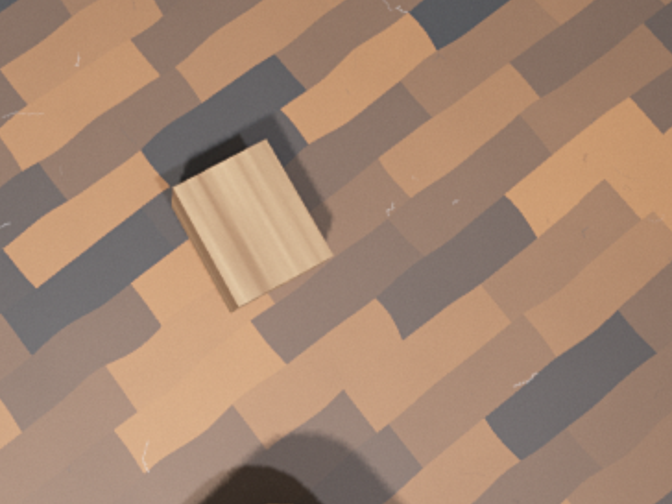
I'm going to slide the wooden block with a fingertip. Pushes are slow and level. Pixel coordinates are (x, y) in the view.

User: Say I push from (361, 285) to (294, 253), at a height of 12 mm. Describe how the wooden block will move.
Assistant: It slides along with almost no turn.
